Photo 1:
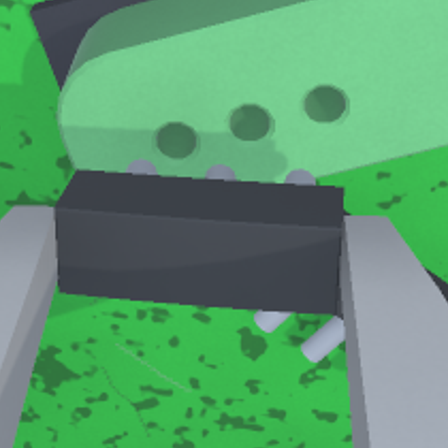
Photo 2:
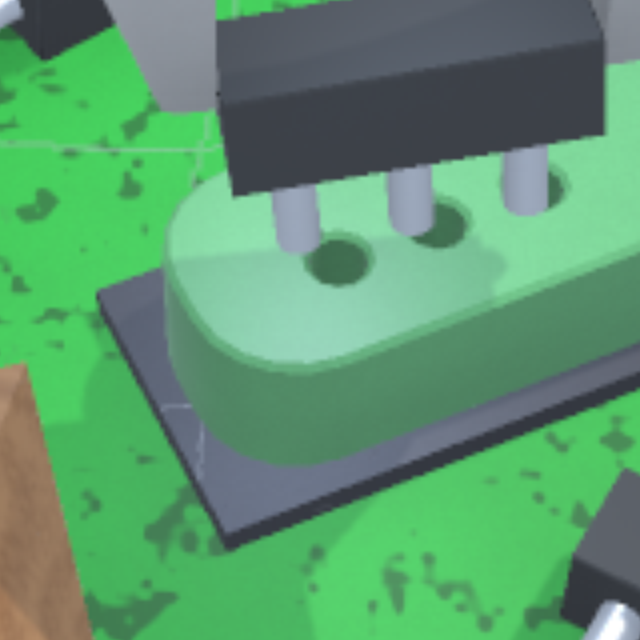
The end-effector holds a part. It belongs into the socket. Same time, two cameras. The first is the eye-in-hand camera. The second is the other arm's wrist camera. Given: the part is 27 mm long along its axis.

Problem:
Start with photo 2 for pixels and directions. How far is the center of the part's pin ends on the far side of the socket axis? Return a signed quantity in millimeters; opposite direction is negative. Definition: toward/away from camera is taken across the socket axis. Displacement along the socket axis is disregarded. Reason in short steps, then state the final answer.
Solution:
Photo 2: leading end at [412, 219], socket at [437, 221]
Photo 1: leading end at [220, 178], socket at [249, 125]
Let g be the gap along the axis, d the offset away from photo 2's camera, and s the offset to the right in photo 2
s ≈ -2.7 mm
In photo 2 it looks -0.1 mm out along the axis: 0.63 g + 0.78 d + 0.01 s = -0.1
In photo 1 it looks 8.2 mm out along the axis: 0.48 g - 0.85 d + 0.2 s = 8.2
Solving: g = 7.4 mm, d = -6.1 mm
Answer: -6.1
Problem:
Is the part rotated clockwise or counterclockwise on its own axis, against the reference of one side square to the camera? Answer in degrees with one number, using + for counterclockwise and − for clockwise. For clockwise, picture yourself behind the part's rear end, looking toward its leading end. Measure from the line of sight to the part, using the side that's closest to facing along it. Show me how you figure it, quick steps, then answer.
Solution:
Across its leading end, its midline runs from [279, 242] to [546, 197]
Square to the camera, that would run from [277, 228] to [549, 210]
So it's rolled about 8° counterclockwise
Answer: 8
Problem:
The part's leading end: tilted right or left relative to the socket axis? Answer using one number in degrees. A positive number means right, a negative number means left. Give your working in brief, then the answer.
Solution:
Leading end at [412, 219]
20 mm back along its center line: [402, 80]
If it were straight, that would be at [421, 93]
The difference has a component of 21.1 px left
At about 10.26 px/mm, that's 21.1 / 10.26 = 2.1 mm
Its rear end leans asin(2.1 / 20) = 6° that way, so its leading end points right
Answer: 6
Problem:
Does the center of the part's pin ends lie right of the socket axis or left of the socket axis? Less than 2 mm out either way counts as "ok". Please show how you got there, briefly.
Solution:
Leading end at [412, 219], socket at [437, 221]
Gap along the axis ≈ 7.4 mm
Pushed straight in, it lands at [408, 262]
Its miss has a component of 24.9 px left
Scale that way ≈ 9.35 px/mm
Offset = 24.9 / 9.35 = 2.7 mm
Answer: left
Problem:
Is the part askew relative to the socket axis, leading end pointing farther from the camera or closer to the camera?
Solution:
closer
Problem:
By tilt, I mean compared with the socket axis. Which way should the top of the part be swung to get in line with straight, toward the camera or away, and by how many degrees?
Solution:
Toward the camera, 5°
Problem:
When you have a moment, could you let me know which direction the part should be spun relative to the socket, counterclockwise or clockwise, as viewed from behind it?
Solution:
Counterclockwise
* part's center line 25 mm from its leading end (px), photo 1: [196, 258]
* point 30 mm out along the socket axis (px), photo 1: [244, 235]
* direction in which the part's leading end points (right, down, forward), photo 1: [0.13, -0.25, 0.96]
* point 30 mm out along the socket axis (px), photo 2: [454, 32]
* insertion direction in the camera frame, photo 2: [0.11, 0.64, 0.76]
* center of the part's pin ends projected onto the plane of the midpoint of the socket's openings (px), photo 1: [222, 154]
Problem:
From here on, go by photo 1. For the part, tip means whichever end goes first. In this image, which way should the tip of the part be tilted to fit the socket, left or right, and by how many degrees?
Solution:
Left, 5 degrees
